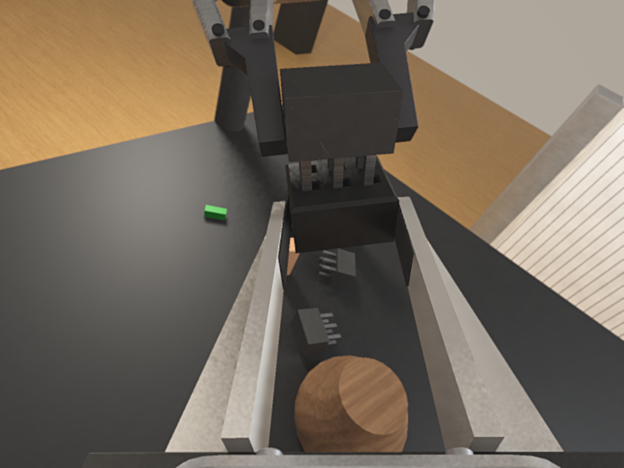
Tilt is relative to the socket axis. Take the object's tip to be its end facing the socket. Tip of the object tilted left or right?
Left
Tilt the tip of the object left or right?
Right
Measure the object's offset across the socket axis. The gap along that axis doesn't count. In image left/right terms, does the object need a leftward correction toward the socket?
No
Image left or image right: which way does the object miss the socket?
Image left
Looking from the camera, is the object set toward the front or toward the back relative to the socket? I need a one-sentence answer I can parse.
It is set toward the front.
